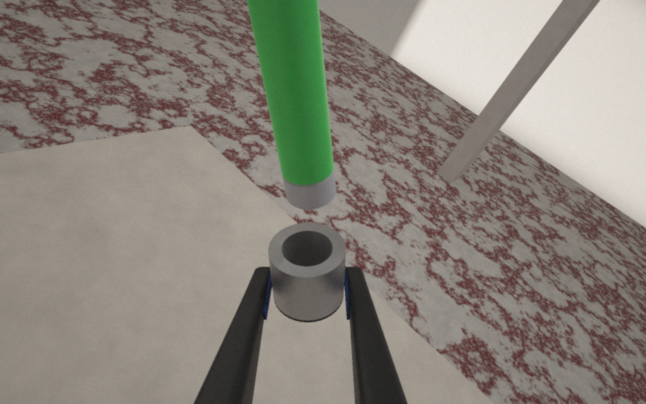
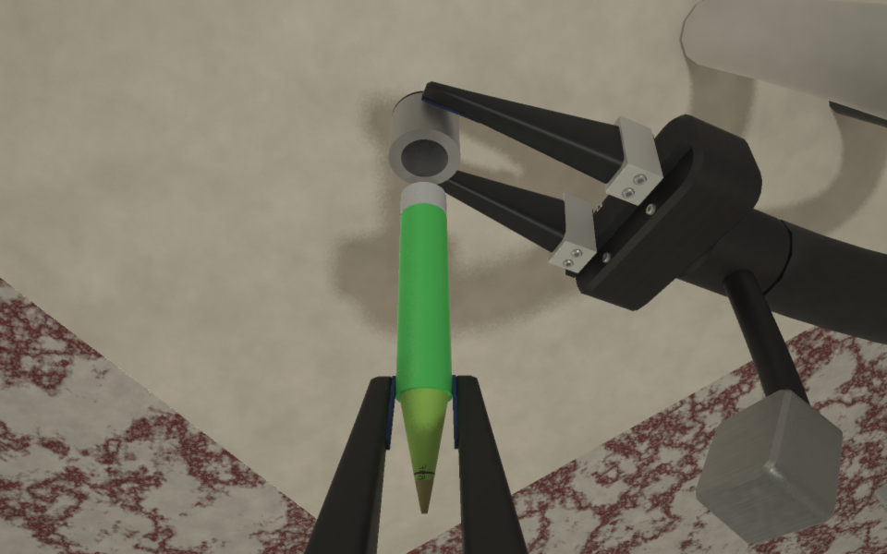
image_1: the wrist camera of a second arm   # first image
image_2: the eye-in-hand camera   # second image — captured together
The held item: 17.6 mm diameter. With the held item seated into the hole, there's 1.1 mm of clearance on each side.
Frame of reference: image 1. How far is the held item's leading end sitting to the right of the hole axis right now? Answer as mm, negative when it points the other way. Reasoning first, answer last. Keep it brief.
Leading end at [311, 195], hole at [307, 247]
Gap along the axis ≈ 24.9 mm
Pushed straight in, it lands at [312, 246]
Its miss has a component of 5.4 px to the right
Scale that way ≈ 2.56 px/mm
Offset = 5.4 / 2.56 = 2.1 mm
=> 2.1

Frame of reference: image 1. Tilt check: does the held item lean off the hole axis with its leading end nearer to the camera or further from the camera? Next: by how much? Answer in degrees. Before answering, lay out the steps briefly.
If it were straight, the held item would be seen about 53° from end-on
It's seen about 51° from end-on
Its back end leans 53 - 51 = 2° nearer to the camera, so its leading end points further from the camera
=> Further, 2 degrees

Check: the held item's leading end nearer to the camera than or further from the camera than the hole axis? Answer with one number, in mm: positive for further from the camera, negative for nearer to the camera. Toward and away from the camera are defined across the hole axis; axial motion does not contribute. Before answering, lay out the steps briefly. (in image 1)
Image 1: leading end at [311, 195], hole at [307, 247]
Image 2: leading end at [423, 195], hole at [424, 158]
Let g be the gap along the axis, d the offset away from image 1's camera, and s the offset to the right in image 1
s ≈ 2.1 mm
In image 1 it looks 18.4 mm out along the axis: 0.72 g + 0.7 d - 0.01 s = 18.4
In image 2 it looks -0.2 mm across the axis (right is positive): -0.96 d + 0.27 s = -0.2
Solving: g = 24.8 mm, d = 0.8 mm
=> 0.8

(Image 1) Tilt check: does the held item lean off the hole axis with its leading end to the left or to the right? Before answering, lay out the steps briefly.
Leading end at [311, 195]
50 mm back along its center line: [290, 53]
If it were straight, that would be at [308, 49]
The difference has a component of 17.8 px to the left
At about 3.66 px/mm, that's 17.8 / 3.66 = 4.9 mm
Its back end leans asin(4.9 / 50) = 6° that way, so its leading end points to the right
=> Right

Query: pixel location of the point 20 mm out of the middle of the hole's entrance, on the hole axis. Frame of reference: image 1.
[305, 207]

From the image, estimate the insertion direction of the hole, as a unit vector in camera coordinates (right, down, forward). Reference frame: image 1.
[0.00, 0.79, 0.61]

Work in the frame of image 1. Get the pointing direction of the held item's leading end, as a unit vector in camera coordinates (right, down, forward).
[0.10, 0.76, 0.64]

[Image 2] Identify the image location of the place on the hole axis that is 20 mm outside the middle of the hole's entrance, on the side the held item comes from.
[424, 191]

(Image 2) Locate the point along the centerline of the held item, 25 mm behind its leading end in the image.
[423, 247]

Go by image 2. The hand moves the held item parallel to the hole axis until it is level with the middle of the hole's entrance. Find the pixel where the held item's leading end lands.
[424, 154]
